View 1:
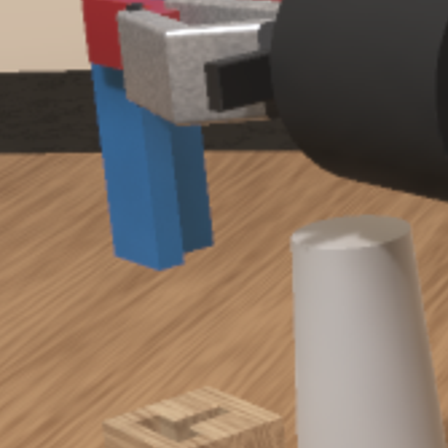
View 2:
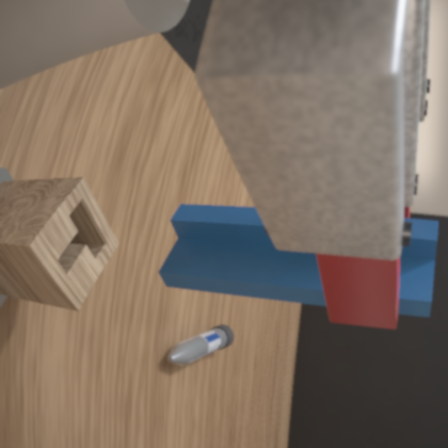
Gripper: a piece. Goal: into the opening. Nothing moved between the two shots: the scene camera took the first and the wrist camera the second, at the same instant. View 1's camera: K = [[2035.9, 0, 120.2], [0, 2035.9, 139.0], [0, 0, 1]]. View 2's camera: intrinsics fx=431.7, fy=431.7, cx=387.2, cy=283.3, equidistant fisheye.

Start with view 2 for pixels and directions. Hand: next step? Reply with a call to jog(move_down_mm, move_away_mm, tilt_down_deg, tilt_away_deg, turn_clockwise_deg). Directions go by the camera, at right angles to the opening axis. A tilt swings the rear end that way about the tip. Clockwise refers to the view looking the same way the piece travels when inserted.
jog(0.0, 0.0, 0, 0, 0)
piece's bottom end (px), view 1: (172, 253)
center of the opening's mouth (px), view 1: (191, 418)
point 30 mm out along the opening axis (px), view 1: (180, 324)
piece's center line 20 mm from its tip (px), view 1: (164, 188)
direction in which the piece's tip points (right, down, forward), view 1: [0.12, 0.97, 0.22]
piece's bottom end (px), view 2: (177, 253)
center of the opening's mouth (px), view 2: (79, 244)
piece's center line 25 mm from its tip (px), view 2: (237, 258)
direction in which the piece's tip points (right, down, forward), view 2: [-0.99, -0.10, 0.08]
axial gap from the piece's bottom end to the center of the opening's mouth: 52.5 mm
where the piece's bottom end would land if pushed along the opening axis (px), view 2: (79, 244)
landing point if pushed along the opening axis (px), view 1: (191, 418)
